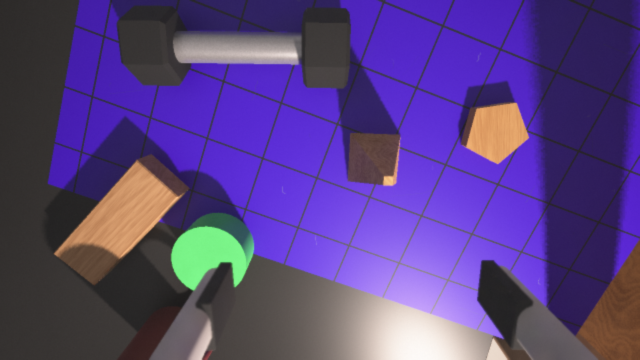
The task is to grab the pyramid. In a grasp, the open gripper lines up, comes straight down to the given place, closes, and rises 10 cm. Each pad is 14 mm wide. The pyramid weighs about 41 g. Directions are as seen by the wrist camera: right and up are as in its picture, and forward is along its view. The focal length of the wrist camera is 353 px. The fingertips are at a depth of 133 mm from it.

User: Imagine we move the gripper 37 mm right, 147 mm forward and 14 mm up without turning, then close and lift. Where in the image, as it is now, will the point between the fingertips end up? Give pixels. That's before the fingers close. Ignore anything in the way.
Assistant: (382, 210)

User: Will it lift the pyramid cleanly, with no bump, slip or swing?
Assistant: No.

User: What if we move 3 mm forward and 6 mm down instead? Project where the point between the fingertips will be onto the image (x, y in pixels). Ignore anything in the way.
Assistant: (354, 294)

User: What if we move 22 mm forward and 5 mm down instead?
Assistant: (350, 279)

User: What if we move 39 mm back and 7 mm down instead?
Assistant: (370, 350)

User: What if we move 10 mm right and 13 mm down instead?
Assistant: (381, 315)

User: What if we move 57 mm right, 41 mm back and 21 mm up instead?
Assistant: (589, 244)

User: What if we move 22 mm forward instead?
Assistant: (350, 267)

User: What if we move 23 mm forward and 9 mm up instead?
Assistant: (350, 246)
